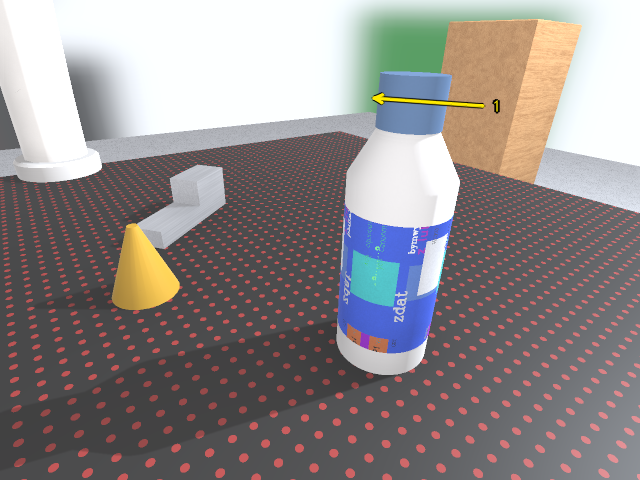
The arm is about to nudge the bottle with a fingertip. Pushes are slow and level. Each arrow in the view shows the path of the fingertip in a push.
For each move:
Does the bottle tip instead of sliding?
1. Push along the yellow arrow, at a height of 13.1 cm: Yes.
